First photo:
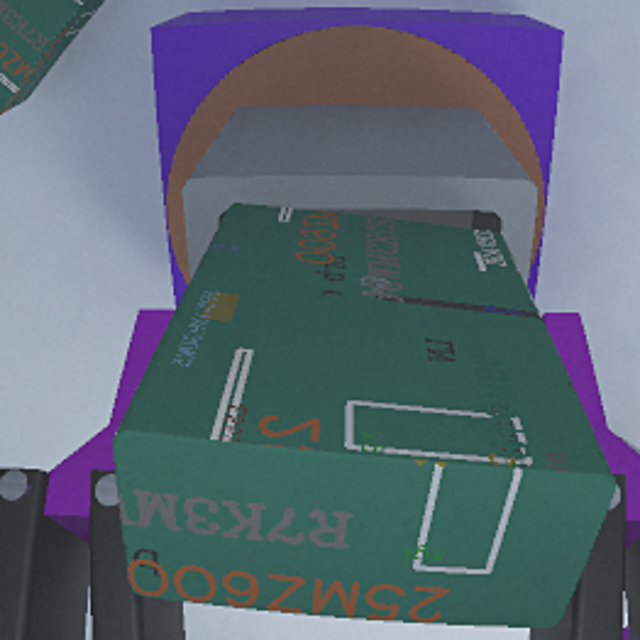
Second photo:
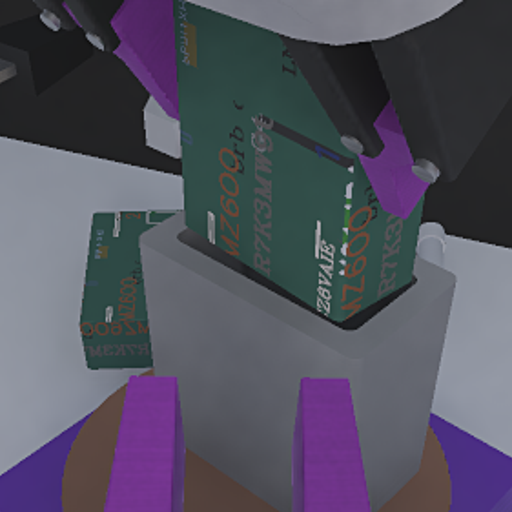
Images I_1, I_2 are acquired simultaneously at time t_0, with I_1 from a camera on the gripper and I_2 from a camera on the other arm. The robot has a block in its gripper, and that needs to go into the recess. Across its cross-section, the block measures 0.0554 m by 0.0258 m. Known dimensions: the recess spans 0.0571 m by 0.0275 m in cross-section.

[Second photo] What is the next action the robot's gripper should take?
Roll the block 6.1° anticlockwise, as seen from its back end. Then push it straight in.
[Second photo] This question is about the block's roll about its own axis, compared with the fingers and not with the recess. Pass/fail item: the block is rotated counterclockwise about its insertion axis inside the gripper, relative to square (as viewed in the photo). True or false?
False
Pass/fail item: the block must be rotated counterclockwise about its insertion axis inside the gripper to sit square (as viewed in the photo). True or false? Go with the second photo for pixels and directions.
True
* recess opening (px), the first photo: (359, 271)
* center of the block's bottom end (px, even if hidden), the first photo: (360, 275)
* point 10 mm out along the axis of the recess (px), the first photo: (360, 293)
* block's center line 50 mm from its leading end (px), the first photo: (359, 411)
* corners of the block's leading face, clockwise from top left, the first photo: (230, 203), (503, 234), (480, 343), (225, 316)
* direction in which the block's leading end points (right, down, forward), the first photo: [-0.01, -0.51, 0.86]
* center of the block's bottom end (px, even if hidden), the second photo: (294, 251)
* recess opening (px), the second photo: (293, 257)
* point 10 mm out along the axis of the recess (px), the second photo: (294, 222)
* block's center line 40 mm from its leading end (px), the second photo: (301, 90)
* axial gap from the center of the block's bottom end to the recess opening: 2 mm
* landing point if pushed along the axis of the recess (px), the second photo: (294, 257)
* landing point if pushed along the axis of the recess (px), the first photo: (360, 271)
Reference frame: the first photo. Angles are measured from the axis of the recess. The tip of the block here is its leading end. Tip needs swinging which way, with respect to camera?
Toward the camera.
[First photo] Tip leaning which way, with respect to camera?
Away from the camera.
